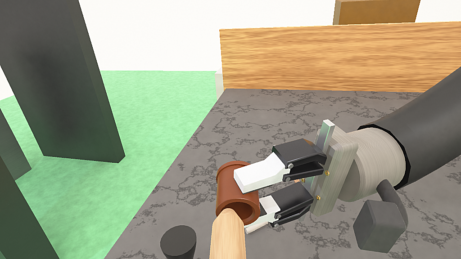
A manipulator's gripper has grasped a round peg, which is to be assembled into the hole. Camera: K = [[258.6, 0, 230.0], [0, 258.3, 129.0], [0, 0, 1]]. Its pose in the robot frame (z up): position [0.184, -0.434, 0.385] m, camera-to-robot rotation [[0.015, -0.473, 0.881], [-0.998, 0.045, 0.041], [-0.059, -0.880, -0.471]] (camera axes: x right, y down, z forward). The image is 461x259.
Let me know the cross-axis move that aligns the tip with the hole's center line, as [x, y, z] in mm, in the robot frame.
[0.2, -7.9, -2.0]
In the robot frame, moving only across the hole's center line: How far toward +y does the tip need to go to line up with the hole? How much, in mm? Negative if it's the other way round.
-8
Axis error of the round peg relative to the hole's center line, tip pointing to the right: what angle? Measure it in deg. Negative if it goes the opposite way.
0
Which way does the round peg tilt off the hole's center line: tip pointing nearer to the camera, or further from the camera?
Further
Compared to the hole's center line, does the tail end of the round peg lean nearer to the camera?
Yes
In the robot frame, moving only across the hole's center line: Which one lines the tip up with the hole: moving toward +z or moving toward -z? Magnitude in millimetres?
2 mm -z
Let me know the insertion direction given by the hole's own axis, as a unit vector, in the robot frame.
[0.99, 0.00, 0.12]
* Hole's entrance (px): (237, 213)
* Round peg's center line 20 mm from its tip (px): (228, 231)
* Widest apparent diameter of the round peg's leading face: 14 px
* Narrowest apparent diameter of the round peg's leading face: 12 px
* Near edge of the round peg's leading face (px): (228, 208)
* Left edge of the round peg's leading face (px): (221, 214)
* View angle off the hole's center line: 53°
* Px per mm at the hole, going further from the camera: 0.7
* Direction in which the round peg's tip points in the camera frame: [0.00, -0.38, 0.93]
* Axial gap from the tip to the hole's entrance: 2 mm
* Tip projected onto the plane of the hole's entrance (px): (228, 212)
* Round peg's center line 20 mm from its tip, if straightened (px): (228, 236)
